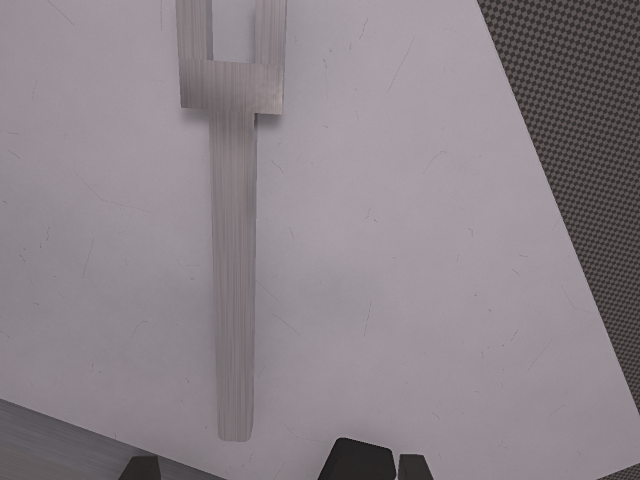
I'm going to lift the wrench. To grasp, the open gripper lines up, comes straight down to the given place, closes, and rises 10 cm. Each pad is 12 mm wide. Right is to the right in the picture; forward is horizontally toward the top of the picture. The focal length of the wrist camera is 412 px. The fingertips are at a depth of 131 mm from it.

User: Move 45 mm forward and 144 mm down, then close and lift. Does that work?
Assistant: No

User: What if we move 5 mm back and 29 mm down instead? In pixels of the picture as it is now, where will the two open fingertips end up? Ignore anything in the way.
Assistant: (187, 411) and (383, 410)

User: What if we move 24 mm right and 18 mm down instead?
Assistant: (242, 422) and (454, 421)

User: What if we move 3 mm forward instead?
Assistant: (158, 460) and (399, 458)

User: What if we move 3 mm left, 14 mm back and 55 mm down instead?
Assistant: (199, 382) and (366, 382)
